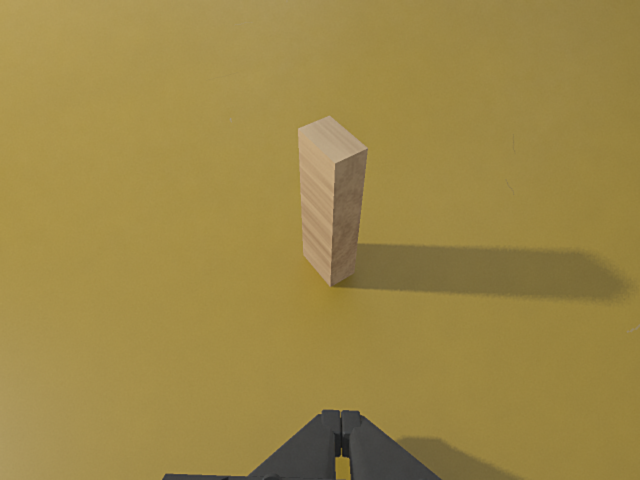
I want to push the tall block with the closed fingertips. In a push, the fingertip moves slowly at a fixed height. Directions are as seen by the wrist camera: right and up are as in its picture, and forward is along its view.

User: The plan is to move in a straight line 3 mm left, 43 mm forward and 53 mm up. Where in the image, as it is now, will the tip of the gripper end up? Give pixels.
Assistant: [329, 259]

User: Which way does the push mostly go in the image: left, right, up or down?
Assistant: up

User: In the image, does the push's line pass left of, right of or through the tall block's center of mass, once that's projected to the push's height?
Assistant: Through it

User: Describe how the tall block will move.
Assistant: It slides along with almost no turn.

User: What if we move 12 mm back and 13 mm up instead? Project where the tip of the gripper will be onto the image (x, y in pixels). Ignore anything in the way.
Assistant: [342, 395]

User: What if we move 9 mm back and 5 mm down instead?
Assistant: [341, 449]
